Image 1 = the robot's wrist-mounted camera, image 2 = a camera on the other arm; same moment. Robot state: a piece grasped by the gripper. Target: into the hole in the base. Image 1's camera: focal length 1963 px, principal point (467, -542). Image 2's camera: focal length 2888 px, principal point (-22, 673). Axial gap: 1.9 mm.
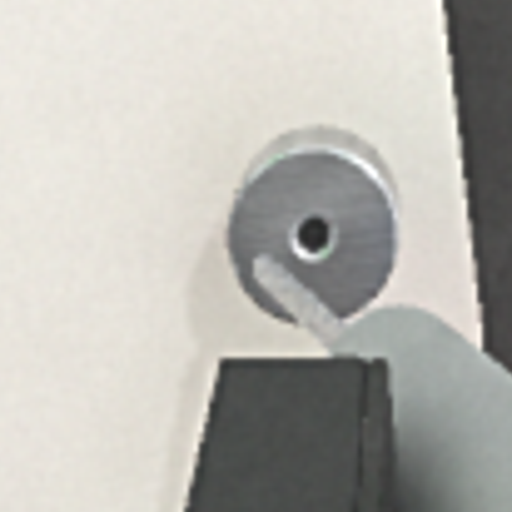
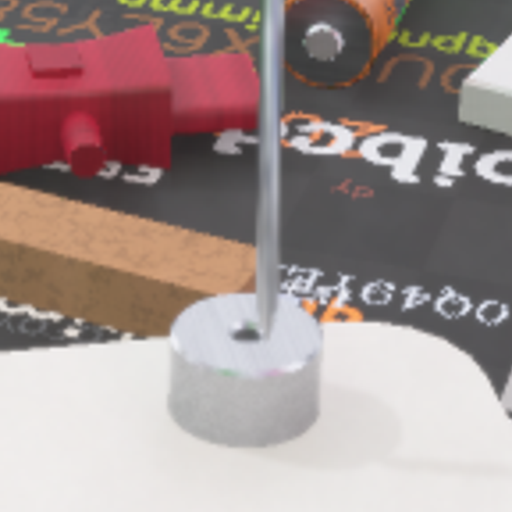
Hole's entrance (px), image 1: (313, 236)
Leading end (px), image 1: (254, 259)
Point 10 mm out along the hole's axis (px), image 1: (308, 270)
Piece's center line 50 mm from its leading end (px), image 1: (484, 477)
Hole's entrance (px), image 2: (247, 331)
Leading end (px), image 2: (267, 341)
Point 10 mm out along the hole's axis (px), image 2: (251, 238)
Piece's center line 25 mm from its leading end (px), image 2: (270, 66)
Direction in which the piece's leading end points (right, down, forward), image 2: [0.02, 0.95, 0.32]
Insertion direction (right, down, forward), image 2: [0.01, 0.78, 0.62]
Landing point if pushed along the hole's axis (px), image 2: (266, 358)
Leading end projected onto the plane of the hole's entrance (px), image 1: (255, 253)
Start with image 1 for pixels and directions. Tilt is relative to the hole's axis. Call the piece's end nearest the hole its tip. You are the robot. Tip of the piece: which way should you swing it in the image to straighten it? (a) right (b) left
a
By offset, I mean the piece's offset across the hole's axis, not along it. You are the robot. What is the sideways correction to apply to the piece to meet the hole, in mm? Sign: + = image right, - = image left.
+4.8 mm
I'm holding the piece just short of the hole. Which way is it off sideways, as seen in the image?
Left.
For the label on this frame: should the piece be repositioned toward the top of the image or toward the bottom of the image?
Top
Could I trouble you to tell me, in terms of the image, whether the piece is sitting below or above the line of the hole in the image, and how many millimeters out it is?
Below, 1.3 mm
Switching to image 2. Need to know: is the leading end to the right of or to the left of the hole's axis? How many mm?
Right, 1.9 mm
